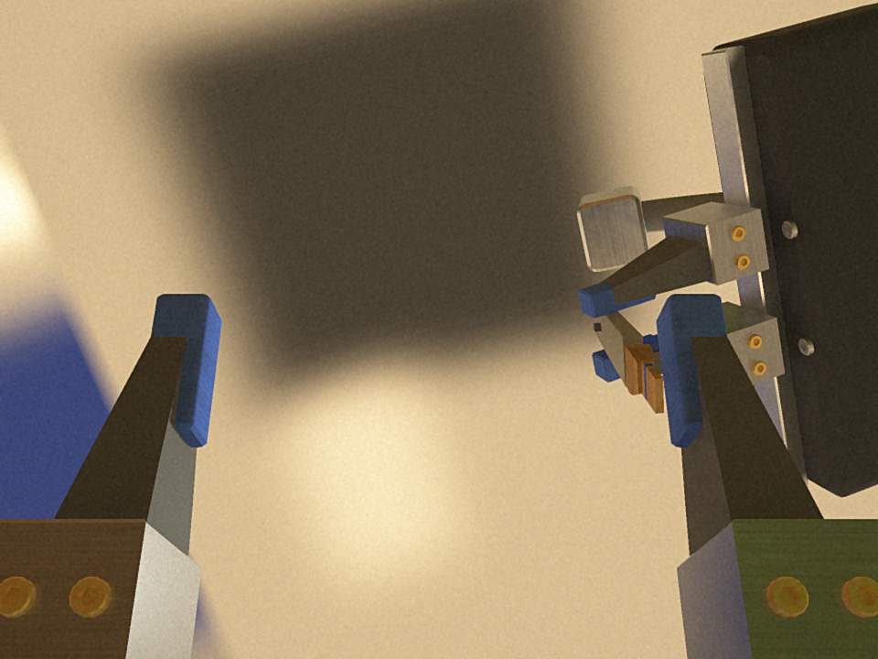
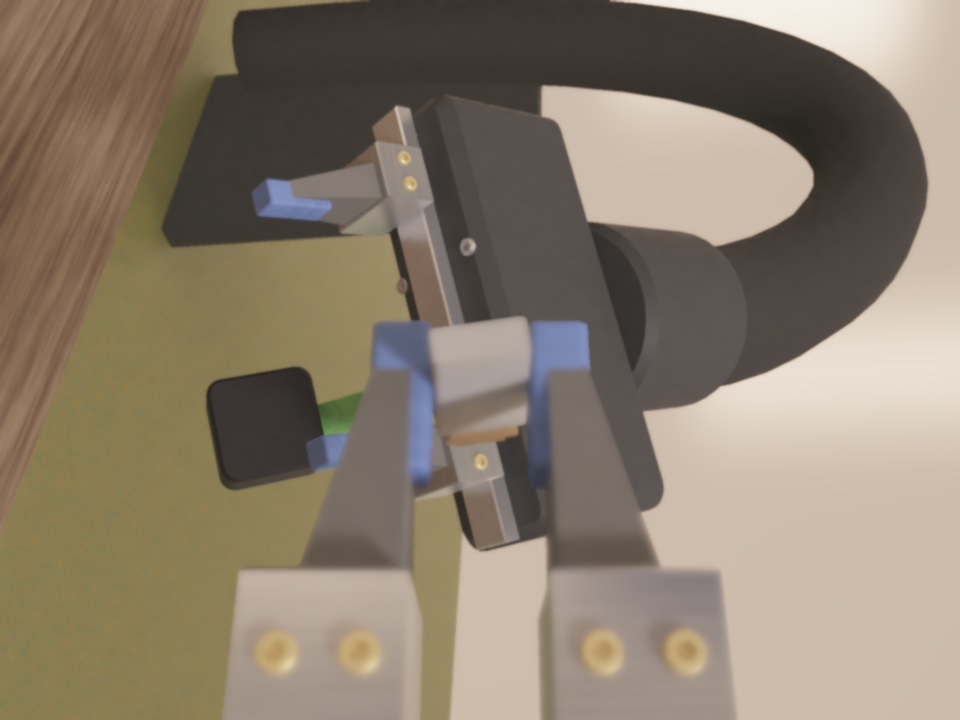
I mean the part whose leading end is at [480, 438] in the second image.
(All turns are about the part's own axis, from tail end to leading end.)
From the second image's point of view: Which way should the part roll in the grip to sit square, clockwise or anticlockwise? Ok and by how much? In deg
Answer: clockwise, 8°
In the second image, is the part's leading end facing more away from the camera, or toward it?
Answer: away
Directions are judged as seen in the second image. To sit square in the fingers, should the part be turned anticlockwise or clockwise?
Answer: clockwise
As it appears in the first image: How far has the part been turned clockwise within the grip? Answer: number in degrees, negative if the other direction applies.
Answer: +8
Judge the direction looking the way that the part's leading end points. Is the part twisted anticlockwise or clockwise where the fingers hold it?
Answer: anticlockwise
